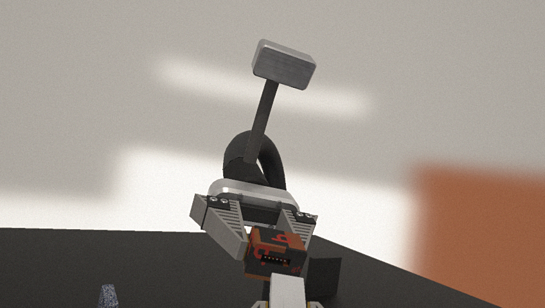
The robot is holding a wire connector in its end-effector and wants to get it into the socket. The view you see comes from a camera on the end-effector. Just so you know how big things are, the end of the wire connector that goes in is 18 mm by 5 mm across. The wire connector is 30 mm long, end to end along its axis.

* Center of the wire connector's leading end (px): [286, 278]
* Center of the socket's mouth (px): [275, 260]
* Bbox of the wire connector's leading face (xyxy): [270, 272, 303, 284]
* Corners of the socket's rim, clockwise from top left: [262, 254], [291, 259], [288, 266], [259, 261]
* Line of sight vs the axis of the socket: 37°
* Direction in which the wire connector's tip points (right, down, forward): [0.04, -0.41, 0.91]
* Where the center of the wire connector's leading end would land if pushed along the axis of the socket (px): [282, 263]

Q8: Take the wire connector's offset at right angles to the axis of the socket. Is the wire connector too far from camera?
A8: Yes

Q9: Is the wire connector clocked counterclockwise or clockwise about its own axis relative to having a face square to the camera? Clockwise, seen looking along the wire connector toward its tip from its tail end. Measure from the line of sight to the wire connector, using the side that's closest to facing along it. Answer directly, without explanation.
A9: Clockwise

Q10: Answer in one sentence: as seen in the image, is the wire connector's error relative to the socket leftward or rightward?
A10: Its error is rightward.

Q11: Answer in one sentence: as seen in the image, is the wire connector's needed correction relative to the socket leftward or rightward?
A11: Its needed correction is leftward.

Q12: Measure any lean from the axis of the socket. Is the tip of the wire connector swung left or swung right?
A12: It's swung right.

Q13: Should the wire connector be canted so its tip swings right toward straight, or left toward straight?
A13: Left

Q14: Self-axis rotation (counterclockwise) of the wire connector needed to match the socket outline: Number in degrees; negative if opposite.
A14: -6

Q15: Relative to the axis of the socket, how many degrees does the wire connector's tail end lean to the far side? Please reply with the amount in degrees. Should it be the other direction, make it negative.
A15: 7
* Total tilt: 13°
